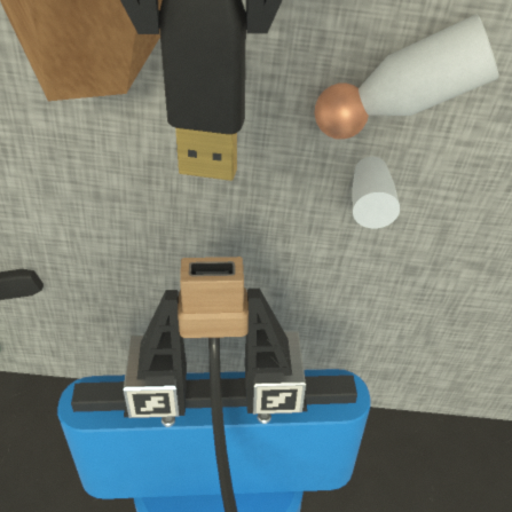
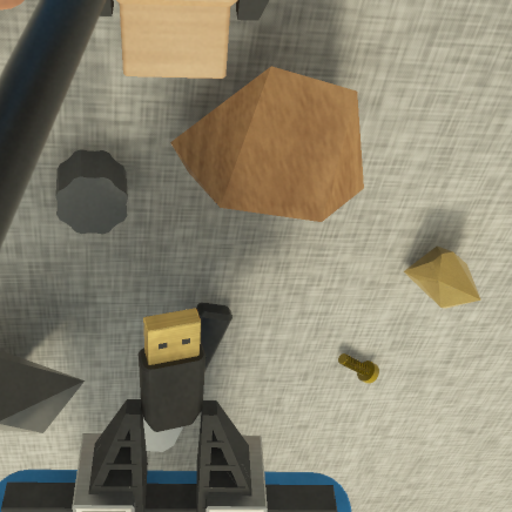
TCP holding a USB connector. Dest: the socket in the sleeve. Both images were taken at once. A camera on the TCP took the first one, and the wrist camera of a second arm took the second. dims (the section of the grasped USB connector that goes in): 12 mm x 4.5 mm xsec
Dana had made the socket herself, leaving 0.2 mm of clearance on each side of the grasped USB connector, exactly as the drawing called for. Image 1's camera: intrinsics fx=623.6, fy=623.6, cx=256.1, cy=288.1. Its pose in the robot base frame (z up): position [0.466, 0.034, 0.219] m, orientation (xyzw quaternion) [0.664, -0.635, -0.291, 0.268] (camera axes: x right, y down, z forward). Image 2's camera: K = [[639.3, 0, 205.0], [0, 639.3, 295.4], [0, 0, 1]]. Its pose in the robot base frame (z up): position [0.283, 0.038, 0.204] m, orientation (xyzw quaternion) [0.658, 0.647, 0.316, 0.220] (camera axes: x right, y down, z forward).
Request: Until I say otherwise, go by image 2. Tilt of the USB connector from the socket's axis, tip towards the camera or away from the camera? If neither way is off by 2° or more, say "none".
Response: none

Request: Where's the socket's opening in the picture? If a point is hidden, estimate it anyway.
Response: (174, 64)

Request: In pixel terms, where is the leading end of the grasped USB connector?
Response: (172, 319)

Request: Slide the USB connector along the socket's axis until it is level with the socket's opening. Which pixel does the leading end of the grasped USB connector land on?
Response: (173, 123)

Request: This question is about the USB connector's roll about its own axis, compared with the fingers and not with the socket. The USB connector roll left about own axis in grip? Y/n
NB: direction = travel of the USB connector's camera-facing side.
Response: No

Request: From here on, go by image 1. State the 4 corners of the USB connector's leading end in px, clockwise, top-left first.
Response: (184, 163), (237, 169), (232, 181), (178, 174)

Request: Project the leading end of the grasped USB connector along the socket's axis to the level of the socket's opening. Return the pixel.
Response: (213, 320)

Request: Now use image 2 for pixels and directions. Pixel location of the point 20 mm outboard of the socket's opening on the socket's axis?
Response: (174, 155)

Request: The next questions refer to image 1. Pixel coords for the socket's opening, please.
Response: (212, 268)

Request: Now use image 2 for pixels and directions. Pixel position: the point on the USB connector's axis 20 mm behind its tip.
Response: (171, 374)

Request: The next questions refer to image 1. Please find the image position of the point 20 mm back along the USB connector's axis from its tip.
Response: (205, 85)

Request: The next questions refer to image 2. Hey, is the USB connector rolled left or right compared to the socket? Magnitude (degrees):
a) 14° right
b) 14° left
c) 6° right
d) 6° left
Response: a

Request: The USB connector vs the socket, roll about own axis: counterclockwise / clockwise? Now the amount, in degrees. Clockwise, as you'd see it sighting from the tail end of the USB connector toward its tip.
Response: 14° clockwise

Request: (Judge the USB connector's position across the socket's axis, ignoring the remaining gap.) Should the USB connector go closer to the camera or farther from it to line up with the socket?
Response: Farther

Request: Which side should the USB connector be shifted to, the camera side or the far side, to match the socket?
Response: The far side, 20.6 mm.

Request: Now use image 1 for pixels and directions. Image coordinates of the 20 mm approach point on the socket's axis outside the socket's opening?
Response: (210, 215)

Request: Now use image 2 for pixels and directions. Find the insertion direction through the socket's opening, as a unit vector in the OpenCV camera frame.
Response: [0.04, -0.69, -0.72]

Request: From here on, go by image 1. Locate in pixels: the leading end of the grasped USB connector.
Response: (208, 172)

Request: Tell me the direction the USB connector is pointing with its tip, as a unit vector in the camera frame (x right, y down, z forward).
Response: [-0.03, 0.71, 0.71]

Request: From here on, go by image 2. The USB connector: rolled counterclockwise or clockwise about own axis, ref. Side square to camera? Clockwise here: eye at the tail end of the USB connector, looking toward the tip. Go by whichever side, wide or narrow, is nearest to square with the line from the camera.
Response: Clockwise

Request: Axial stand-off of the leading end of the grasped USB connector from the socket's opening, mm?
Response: 48.1 mm
